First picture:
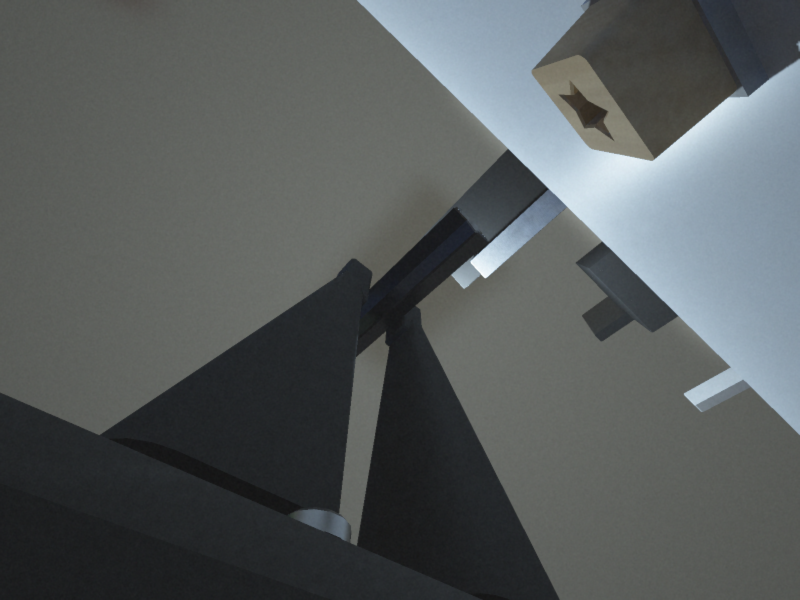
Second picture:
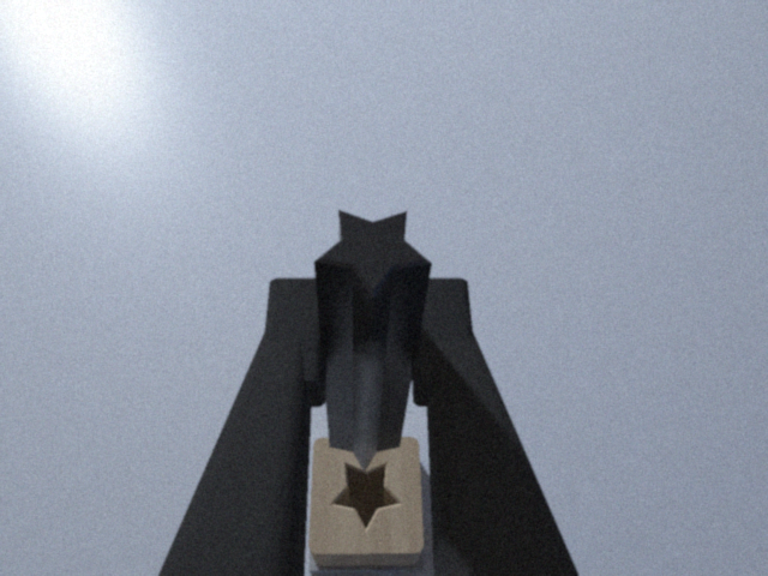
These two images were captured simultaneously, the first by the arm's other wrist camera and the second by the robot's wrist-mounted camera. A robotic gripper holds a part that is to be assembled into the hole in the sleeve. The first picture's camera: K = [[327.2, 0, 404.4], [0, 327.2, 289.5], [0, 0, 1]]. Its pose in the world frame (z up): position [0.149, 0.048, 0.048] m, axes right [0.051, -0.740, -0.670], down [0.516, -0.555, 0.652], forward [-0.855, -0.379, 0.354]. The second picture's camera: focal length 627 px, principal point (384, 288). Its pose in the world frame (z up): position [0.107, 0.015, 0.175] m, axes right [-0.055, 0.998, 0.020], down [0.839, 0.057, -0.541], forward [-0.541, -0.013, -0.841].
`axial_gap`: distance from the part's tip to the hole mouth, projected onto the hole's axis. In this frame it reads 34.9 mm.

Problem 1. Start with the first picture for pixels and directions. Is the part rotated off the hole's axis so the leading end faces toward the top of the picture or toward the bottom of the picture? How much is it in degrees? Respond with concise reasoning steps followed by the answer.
Leading end at (471, 221)
30 mm back along its center line: (395, 291)
If it were straight, that would be at (397, 294)
The difference has a component of 3.1 px toward the top of the picture
At about 3.31 px/mm, that's 3.1 / 3.31 = 0.9 mm
Its rear end leans asin(0.9 / 30) = 2° that way, so its leading end points toward the bottom of the picture
=> down, 2°
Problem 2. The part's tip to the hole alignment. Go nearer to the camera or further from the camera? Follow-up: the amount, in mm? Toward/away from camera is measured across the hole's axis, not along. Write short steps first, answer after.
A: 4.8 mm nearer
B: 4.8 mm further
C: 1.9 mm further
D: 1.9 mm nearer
The first picture: leading end at (471, 221), hole at (586, 111)
The second picture: leading end at (364, 437), hole at (366, 492)
Let g be the gap along the axis, d the offset away from the first picture's camera, and s the offset downward in the first picture
s ≈ -0.4 mm
In the first picture it looks 33.8 mm out along the axis: 0.96 g + 0.29 d = 33.8
In the second picture it looks 10.5 mm out along the axis: 0.25 g + 0.92 d - 0.31 s = 10.5
Solving: g = 34.6 mm, d = 1.9 mm
=> D
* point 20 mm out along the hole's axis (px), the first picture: (516, 179)
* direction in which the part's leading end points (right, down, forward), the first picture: [0.69, -0.62, -0.37]
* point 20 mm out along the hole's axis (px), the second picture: (365, 467)
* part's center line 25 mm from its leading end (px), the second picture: (367, 381)
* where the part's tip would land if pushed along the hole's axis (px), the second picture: (365, 485)
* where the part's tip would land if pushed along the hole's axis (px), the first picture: (583, 112)
